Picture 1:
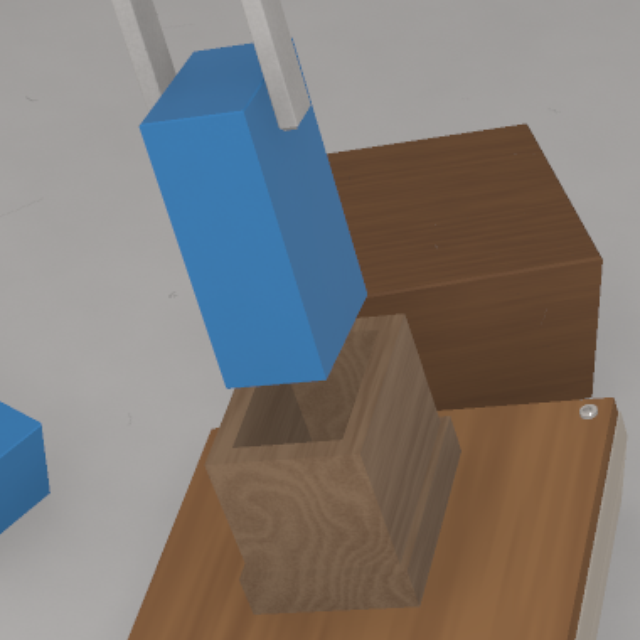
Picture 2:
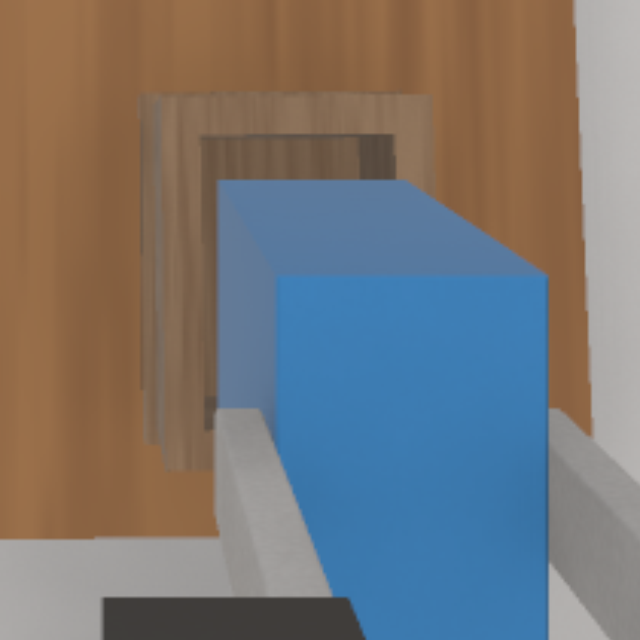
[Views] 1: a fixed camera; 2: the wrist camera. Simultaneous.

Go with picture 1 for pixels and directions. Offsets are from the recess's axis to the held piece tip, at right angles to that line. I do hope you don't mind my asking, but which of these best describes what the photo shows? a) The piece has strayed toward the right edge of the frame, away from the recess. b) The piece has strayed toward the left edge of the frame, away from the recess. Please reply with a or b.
a
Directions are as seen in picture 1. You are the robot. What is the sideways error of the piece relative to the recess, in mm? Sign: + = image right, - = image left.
+1.9 mm
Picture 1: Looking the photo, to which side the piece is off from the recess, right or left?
Right
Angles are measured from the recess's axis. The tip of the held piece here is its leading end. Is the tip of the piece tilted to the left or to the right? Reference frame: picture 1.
The tip is tilted to the left.
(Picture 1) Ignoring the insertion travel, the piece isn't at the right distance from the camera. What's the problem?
It's too far from the camera.
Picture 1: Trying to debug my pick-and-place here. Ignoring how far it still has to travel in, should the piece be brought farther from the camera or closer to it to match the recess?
Closer
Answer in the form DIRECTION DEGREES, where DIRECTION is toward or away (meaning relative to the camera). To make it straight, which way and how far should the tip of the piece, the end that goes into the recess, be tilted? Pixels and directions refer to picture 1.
away 6
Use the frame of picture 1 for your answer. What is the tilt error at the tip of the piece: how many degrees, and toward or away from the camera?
6° toward the camera
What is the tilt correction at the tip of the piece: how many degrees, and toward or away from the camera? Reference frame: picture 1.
6° away from the camera
